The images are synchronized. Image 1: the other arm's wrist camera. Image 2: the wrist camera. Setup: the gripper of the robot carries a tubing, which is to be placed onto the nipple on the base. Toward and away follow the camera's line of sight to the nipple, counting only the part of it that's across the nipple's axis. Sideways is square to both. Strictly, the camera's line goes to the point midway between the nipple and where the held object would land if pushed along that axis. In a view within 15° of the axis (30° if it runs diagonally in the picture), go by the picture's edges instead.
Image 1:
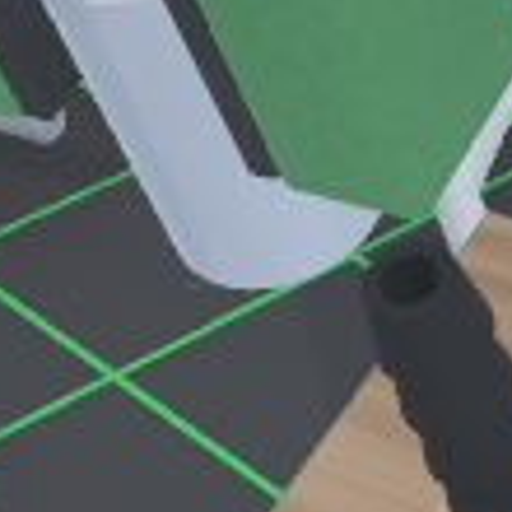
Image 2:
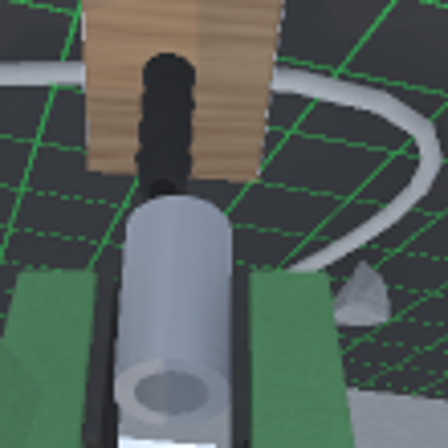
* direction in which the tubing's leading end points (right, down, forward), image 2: [0.00, -0.81, 0.58]
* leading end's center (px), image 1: [281, 203]

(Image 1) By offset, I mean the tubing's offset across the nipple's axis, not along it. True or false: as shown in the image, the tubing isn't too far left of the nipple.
False

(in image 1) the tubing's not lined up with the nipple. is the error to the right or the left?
to the left
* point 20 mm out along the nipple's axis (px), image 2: [155, 302]
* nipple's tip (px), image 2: [162, 190]
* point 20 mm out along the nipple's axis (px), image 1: [314, 71]
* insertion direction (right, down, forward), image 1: [0.18, 0.62, 0.77]

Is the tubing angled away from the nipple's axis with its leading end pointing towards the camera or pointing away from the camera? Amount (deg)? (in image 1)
0.0°
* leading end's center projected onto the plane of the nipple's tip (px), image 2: [182, 167]

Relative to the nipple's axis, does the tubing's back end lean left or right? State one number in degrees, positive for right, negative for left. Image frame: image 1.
0.0
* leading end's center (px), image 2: [179, 231]
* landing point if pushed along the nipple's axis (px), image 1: [338, 319]
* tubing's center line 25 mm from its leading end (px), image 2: [172, 393]
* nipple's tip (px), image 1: [408, 279]
